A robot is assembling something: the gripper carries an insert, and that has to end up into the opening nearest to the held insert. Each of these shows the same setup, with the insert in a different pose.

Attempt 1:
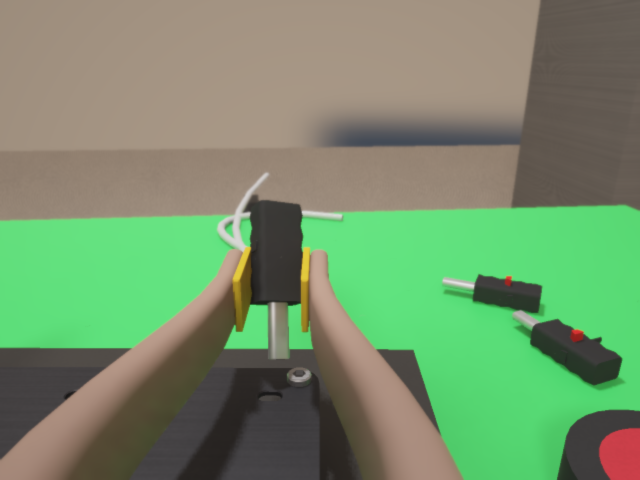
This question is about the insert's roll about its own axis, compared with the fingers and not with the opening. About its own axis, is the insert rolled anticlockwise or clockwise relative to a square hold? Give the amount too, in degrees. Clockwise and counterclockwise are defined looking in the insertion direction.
Anticlockwise, 27.5°
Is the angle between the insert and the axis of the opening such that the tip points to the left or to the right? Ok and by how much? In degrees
Left, 0.8°
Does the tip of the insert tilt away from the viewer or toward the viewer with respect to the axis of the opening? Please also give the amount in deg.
Toward, 34.6°
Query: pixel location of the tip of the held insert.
(278, 359)
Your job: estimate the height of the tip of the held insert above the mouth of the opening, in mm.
7.1 mm

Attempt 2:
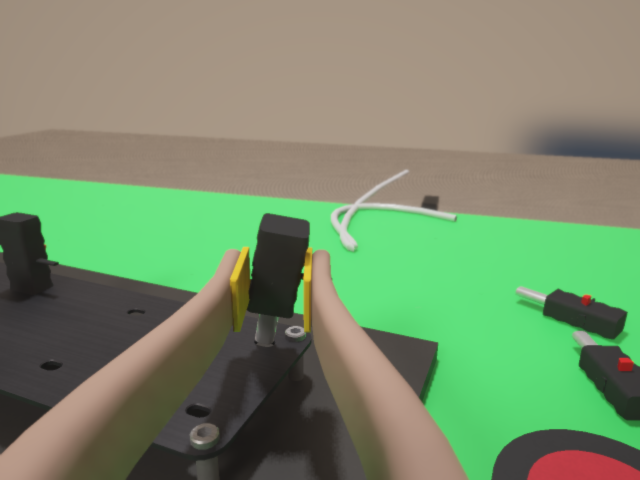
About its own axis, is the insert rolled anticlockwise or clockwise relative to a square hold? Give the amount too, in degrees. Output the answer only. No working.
Clockwise, 1.4°
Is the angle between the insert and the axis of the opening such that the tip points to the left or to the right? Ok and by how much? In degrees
Left, 8.9°
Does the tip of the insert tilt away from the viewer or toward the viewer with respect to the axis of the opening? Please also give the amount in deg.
Away, 16.0°
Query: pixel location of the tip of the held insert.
(264, 339)
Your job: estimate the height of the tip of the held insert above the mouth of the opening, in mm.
0.9 mm
